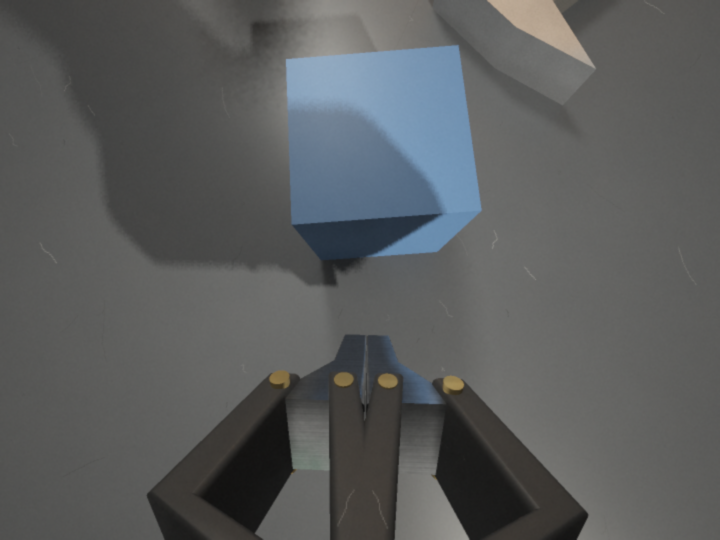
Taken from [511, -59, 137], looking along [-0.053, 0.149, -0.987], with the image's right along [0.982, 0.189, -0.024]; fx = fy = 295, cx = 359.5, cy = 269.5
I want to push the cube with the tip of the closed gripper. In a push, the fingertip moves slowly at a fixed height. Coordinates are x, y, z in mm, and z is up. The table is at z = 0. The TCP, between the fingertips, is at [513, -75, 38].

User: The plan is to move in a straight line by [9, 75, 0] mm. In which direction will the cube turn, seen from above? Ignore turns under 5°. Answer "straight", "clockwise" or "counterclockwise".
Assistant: counterclockwise
